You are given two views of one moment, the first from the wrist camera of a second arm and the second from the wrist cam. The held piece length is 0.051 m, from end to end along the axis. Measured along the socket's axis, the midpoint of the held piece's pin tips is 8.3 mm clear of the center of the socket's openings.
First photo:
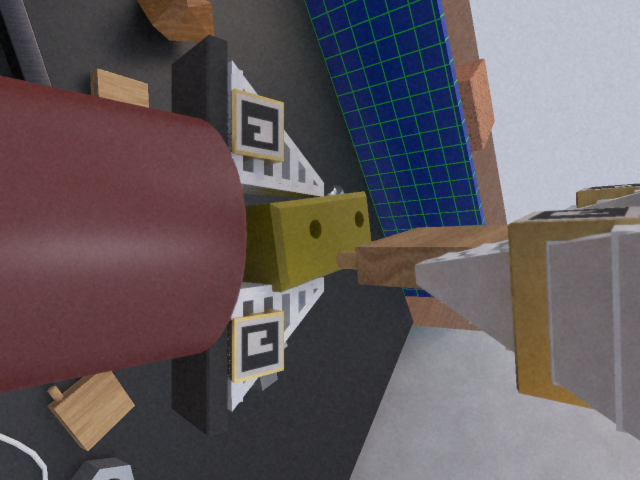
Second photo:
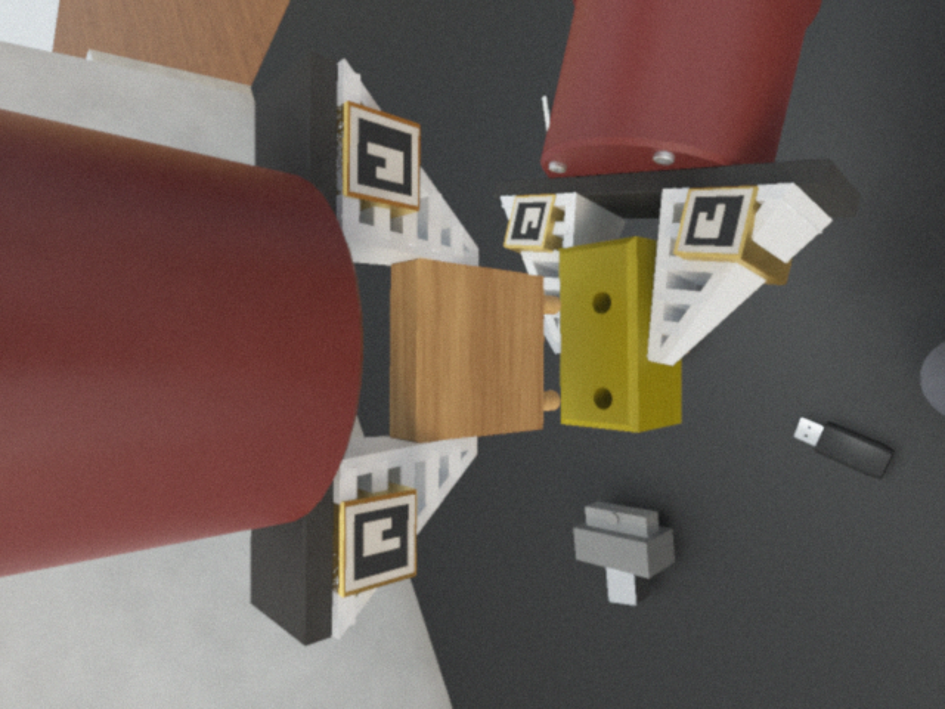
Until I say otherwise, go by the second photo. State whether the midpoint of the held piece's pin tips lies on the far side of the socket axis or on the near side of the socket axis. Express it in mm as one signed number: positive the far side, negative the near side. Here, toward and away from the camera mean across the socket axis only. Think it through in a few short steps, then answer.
The second photo: tip at (554, 352), socket at (602, 350)
The first photo: tip at (363, 252), socket at (339, 223)
Let g be the gap along the axis, d the offset away from the second photo's camera, and s the offset downward in the second photo
s ≈ 0.1 mm
In the second photo it looks 12.9 mm out along the axis: 0.57 g + 0.82 d = 12.9
In the first photo it looks 7.5 mm out along the axis: 0.82 g + 0.07 d + 0.57 s = 7.5
Solving: g = 8.2 mm, d = 10.0 mm
Answer: +10.0

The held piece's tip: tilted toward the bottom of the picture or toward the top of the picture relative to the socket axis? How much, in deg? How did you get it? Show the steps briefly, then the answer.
Tip at (554, 352)
50 mm back along its center line: (407, 350)
If it were straight, that would be at (409, 358)
The difference has a component of 8.3 px toward the top of the picture
At about 4.56 px/mm, that's 8.3 / 4.56 = 1.8 mm
Its rear end leans asin(1.8 / 50) = 2° that way, so its tip points toward the bottom of the picture
Answer: down, 2 degrees

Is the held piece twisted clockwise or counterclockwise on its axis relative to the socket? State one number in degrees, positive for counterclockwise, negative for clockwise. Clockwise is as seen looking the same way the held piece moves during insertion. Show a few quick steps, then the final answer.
Across its tip, its midline runs from (554, 409) to (555, 296)
Matched to the socket, that would run from (554, 409) to (555, 296)
So it's rolled about 0°
Answer: 0
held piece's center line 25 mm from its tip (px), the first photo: (435, 253)
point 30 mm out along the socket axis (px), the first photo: (422, 218)
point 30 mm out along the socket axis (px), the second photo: (529, 353)
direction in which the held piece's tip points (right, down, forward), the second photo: [0.74, 0.01, 0.67]
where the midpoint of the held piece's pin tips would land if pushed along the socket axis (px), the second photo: (572, 352)
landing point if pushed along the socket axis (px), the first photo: (343, 252)
